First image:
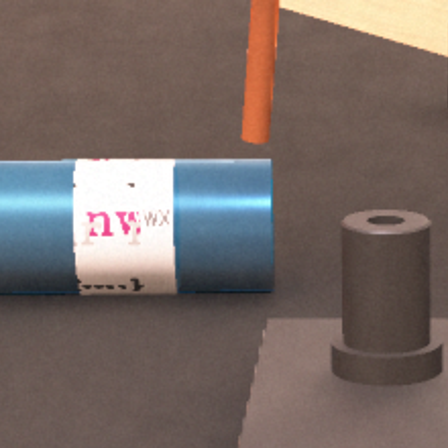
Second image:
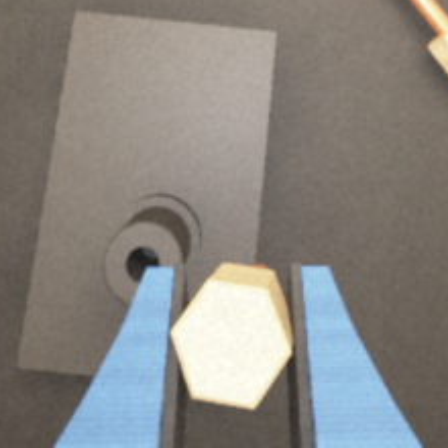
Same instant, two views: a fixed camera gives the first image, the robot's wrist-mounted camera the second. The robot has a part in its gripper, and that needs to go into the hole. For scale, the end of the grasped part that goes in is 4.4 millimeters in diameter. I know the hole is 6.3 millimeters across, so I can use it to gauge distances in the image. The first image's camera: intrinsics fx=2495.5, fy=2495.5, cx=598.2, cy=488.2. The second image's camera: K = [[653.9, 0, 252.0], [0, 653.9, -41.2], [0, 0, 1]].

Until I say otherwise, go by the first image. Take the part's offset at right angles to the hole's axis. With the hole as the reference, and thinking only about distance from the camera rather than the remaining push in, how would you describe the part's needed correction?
Further from the camera

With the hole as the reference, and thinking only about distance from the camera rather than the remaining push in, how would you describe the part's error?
Closer to the camera than the target

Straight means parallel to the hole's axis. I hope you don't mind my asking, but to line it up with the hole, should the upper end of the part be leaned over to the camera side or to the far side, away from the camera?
Far side

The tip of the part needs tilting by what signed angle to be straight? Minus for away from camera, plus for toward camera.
+5°

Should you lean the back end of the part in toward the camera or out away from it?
away

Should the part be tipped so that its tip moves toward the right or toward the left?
Its tip should move toward the right.

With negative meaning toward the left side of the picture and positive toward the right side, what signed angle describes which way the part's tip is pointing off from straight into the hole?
-6°

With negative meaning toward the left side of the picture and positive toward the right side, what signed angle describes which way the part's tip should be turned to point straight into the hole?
+6°

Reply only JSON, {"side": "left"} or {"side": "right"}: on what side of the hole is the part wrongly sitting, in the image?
{"side": "left"}

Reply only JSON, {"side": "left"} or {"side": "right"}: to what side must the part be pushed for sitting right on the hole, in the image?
{"side": "right"}

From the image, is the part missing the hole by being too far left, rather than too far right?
Yes
